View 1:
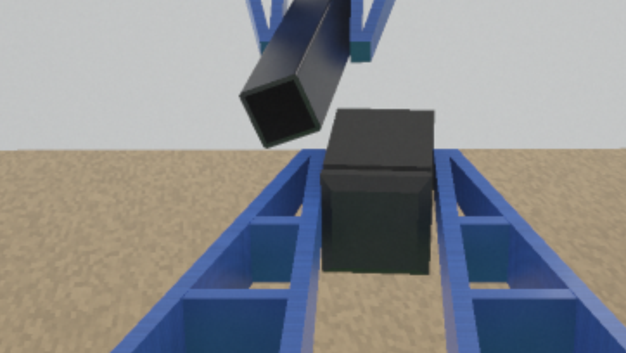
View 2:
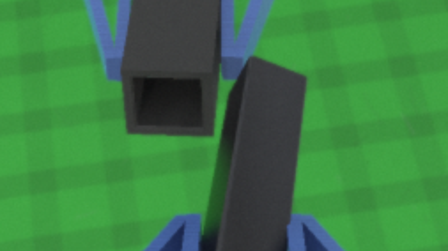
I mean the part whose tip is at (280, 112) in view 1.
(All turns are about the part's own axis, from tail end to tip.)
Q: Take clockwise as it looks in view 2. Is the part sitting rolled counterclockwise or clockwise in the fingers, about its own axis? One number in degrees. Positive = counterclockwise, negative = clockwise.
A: -22.7

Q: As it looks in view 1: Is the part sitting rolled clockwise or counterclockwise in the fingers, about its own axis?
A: Counterclockwise

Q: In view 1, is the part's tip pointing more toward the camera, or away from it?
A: Toward

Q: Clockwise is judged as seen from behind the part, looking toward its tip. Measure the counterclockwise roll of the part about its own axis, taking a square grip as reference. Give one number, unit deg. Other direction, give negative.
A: -22.7
